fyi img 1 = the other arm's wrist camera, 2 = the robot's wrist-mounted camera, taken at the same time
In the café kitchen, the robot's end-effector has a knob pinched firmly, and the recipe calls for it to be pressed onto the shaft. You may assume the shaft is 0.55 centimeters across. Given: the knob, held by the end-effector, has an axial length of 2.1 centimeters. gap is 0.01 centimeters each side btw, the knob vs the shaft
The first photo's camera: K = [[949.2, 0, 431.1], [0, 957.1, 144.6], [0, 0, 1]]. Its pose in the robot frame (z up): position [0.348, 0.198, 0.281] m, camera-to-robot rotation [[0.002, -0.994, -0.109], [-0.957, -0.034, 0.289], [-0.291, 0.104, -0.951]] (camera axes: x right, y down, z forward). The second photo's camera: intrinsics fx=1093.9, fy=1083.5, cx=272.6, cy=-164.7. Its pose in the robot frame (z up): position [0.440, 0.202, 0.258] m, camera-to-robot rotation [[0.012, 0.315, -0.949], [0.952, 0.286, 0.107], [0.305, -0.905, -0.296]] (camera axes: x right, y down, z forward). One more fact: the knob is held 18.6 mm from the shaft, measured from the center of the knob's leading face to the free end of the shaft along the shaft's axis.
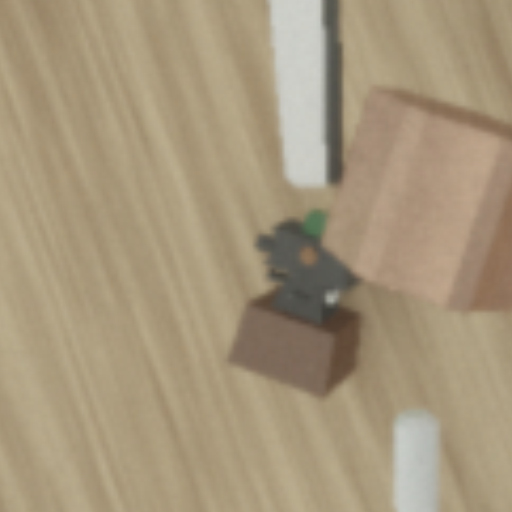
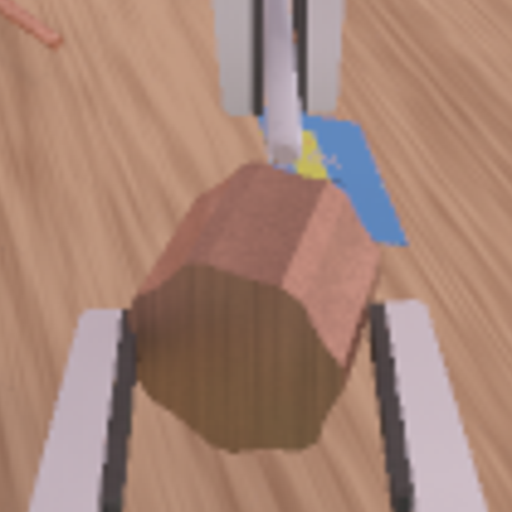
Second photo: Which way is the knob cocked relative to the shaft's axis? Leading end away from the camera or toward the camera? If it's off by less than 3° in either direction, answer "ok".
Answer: Away

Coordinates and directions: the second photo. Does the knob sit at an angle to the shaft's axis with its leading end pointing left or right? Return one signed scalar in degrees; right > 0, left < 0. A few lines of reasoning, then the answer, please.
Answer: Leading end at (284, 248)
20 mm back along its center line: (235, 353)
If it were straight, that would be at (290, 369)
The difference has a component of 54.3 px left
At about 8.47 px/mm, that's 54.3 / 8.47 = 6.4 mm
Its back end leans asin(6.4 / 20) = 19° that way, so its leading end points right
Final answer: +19

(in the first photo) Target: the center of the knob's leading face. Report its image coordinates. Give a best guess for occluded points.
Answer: (419, 272)

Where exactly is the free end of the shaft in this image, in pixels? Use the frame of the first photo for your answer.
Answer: (416, 413)

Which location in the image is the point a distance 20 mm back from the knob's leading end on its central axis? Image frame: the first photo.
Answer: (467, 128)

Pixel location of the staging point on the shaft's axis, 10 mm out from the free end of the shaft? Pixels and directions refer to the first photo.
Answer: (414, 338)

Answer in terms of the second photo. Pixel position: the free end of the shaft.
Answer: (285, 155)

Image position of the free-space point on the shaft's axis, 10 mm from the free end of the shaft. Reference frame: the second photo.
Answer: (287, 199)

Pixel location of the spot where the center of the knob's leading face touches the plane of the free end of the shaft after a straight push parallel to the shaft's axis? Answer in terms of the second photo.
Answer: (279, 161)

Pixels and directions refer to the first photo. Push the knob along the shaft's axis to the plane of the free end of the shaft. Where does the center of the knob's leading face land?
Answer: (422, 410)

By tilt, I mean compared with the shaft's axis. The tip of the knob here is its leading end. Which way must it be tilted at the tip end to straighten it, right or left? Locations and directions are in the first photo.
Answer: right
